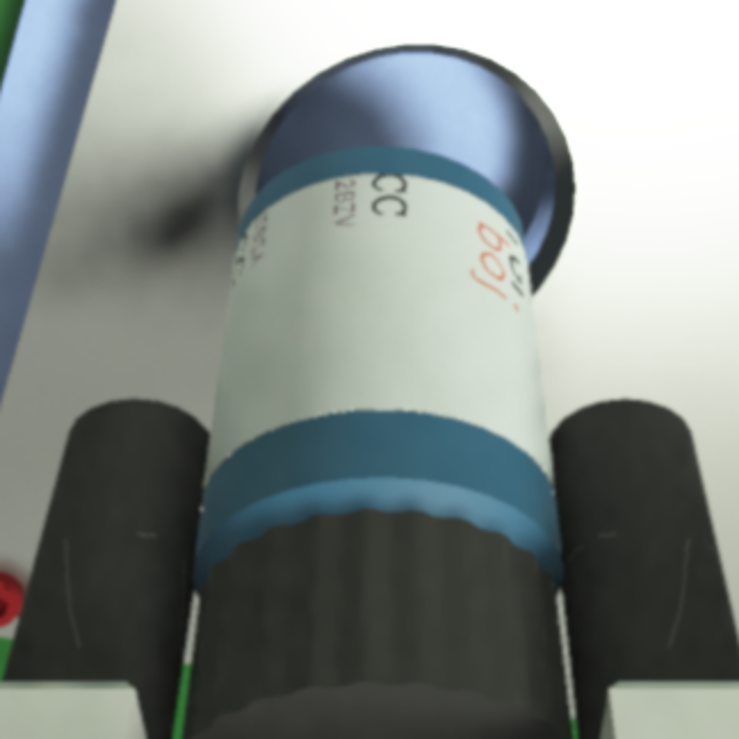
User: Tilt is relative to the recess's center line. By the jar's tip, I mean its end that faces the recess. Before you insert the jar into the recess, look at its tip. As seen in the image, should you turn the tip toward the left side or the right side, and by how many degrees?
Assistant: The left side, 13 degrees
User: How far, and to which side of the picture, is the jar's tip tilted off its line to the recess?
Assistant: 13° to the right
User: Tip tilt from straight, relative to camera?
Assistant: 19° toward the camera.
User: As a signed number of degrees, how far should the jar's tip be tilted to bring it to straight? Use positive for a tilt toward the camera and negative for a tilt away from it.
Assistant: -19°
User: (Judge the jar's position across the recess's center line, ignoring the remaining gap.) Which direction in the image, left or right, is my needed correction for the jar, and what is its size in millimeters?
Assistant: Right, 4.2 mm
